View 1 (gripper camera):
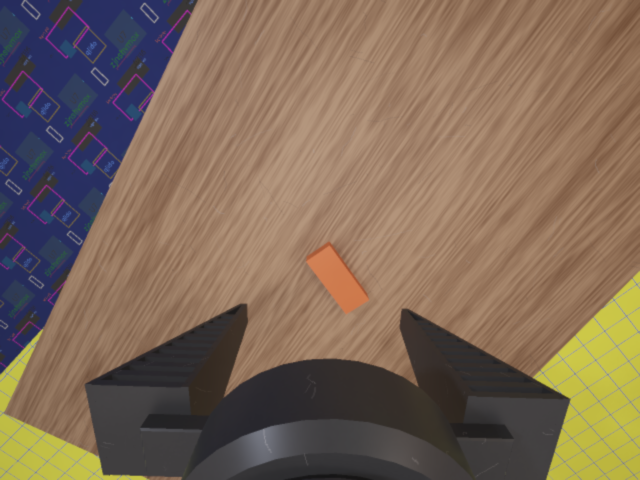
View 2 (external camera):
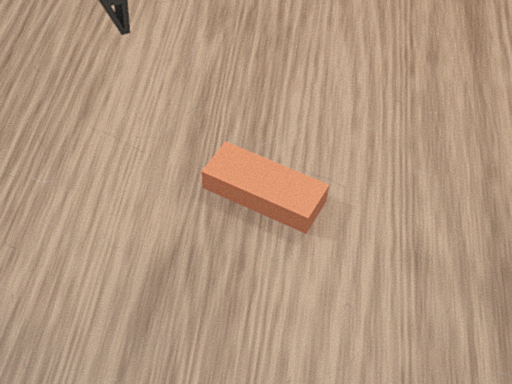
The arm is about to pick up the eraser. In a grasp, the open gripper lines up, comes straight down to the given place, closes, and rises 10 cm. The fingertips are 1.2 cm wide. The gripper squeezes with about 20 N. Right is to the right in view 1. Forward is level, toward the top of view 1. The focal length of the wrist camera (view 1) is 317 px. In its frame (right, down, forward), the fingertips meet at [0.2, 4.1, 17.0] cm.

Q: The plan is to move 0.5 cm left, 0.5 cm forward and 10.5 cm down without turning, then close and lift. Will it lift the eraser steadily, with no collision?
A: No.
